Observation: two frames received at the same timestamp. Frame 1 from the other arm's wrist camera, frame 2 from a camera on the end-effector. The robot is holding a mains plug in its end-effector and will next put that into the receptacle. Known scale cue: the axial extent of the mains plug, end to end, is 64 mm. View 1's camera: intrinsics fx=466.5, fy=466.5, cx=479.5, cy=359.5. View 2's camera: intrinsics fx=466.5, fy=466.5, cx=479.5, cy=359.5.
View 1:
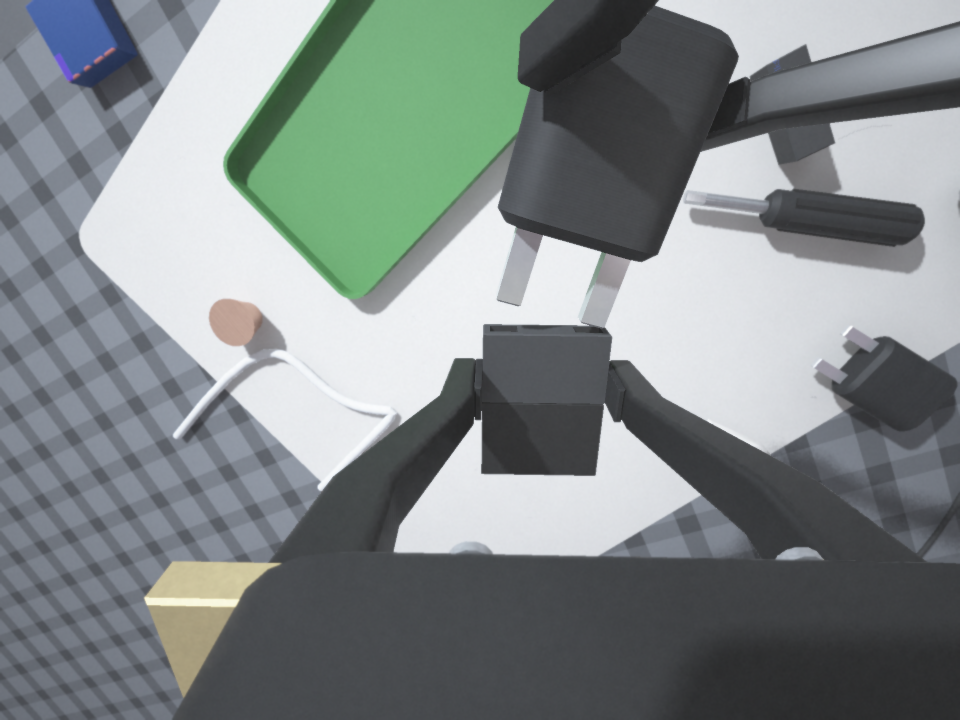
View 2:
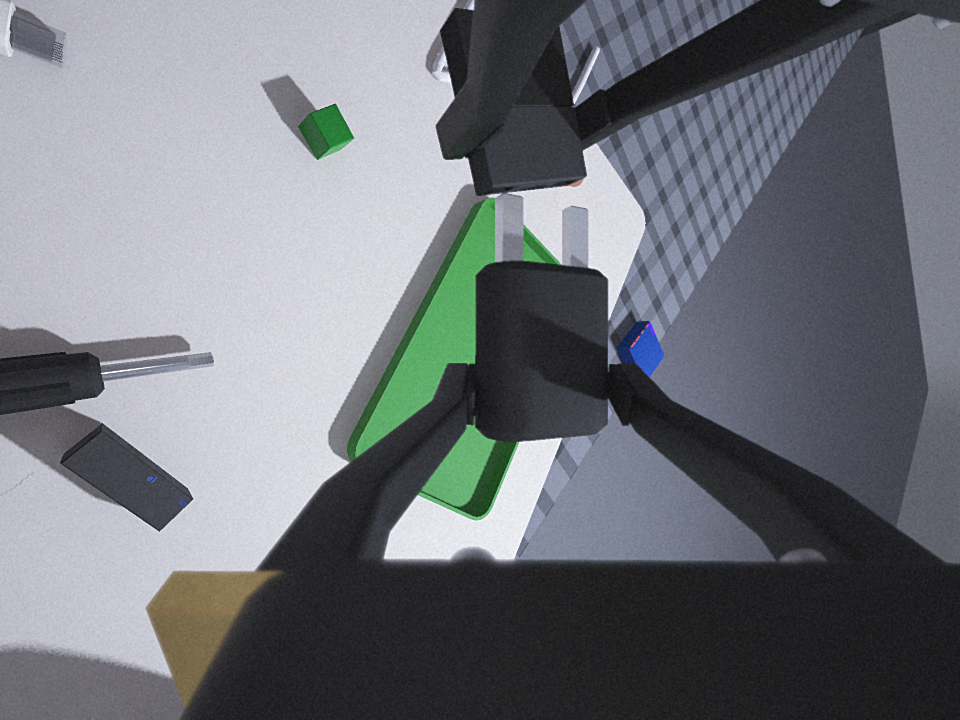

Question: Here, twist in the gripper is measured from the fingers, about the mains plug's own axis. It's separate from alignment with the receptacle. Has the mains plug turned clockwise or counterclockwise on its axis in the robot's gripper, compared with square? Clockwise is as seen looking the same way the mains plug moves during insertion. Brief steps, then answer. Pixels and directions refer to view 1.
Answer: Across its tip, its midline runs from (495, 299) to (601, 327)
Square in the fingers, that would run from (503, 308) to (589, 317)
So it's rolled about 28° clockwise
Final answer: clockwise

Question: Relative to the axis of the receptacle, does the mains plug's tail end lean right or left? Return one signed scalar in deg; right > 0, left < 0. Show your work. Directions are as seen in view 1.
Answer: Tip at (549, 313)
50 mm back along its center line: (623, 95)
If it were straight, that would be at (564, 85)
The difference has a component of 61.0 px right
At about 4.8 px/mm, that's 61.0 / 4.8 = 12.7 mm
Its tail end leans asin(12.7 / 50) = 15° that way, so its tip points left
Final answer: 15

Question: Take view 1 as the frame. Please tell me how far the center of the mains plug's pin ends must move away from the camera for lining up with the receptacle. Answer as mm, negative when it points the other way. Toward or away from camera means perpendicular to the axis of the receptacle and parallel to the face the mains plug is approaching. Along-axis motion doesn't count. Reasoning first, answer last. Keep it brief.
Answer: View 1: tip at (549, 313), receptacle at (545, 329)
View 2: tip at (543, 202), receptacle at (533, 186)
Let g be the gap along the axis, d the offset away from view 1's camera, and s the offset to the right in view 1
s ≈ 0.6 mm
In view 1 it looks 4.1 mm out along the axis: 0.95 g + 0.31 d = 4.1
In view 2 it looks 1.8 mm across the axis (right is positive): -0.73 d - 0.68 s = 1.8
Solving: g = 5.3 mm, d = -3.0 mm
Final answer: 3.0
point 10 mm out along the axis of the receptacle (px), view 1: (548, 291)
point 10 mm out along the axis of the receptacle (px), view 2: (540, 222)
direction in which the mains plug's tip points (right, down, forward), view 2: [0.00, -1.00, -0.01]
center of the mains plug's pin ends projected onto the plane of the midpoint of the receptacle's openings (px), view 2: (539, 183)
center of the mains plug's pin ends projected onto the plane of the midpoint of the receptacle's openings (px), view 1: (547, 333)
